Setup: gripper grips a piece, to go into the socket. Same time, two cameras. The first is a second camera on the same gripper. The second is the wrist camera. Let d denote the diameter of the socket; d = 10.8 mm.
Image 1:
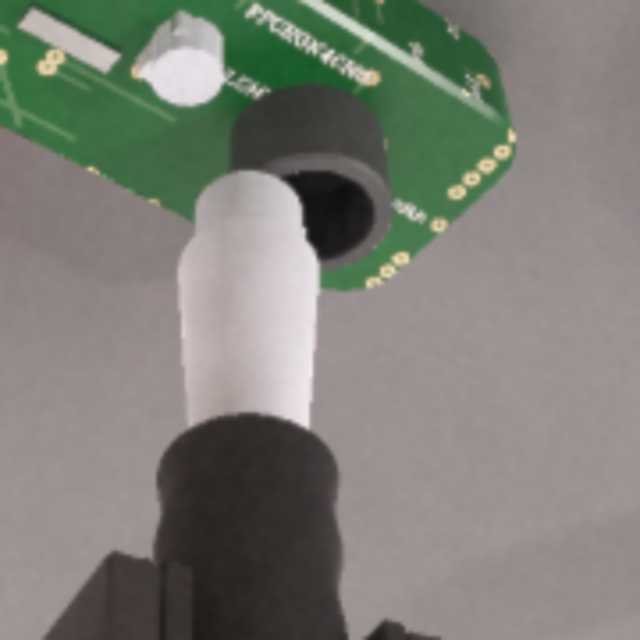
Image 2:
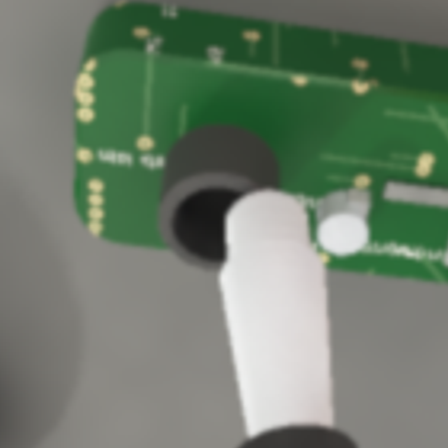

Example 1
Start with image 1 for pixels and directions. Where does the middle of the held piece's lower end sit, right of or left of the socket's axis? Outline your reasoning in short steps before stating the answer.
Tip at [248, 213], socket at [312, 217]
Gap along the axis ≈ 0.8 mm
Pushed straight in, it lands at [248, 207]
Its miss has a component of 63.7 px left
Scale that way ≈ 11.27 px/mm
Offset = 63.7 / 11.27 = 5.7 mm
Answer: left
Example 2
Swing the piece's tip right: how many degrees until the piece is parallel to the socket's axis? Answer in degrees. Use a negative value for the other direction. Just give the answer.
-1
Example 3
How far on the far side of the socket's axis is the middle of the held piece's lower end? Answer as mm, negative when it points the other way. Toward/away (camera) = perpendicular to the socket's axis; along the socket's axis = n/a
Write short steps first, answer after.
Image 1: tip at [248, 213], socket at [312, 217]
Image 2: tip at [266, 220], socket at [219, 226]
Let g be the gap along the axis, d the offset away from image 1's camera, and s the offset to the right in image 1
s ≈ -5.6 mm
In image 1 it looks -0.8 mm out along the axis: 0.68 g + 0.73 d + 0.02 s = -0.8
In image 2 it looks -1.1 mm out along the axis: 0.62 g - 0.63 d + 0.47 s = -1.1
Solving: g = 0.8 mm, d = -1.7 mm
Answer: -1.7
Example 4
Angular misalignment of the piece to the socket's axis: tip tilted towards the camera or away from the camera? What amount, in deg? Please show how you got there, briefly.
If it were straight, the piece would be seen about 42° from end-on
It's seen about 34° from end-on
Its tail end leans 42 - 34 = 8° towards the camera, so its tip points away from the camera
Answer: away, 8 degrees
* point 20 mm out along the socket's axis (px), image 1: [326, 385]
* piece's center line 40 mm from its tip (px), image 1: [247, 540]
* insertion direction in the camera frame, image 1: [0.00, -0.78, 0.63]
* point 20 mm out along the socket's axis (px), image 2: [212, 343]
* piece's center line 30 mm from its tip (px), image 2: [290, 428]
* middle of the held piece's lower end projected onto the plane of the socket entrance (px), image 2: [266, 215]
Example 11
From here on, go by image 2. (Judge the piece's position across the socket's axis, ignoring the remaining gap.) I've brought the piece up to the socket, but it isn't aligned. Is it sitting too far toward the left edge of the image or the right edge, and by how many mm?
The right edge, 5.6 mm
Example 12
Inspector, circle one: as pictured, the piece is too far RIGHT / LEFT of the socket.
Right
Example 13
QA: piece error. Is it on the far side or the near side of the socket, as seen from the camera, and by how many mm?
Near side, 1.9 mm
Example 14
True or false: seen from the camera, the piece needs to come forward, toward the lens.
False
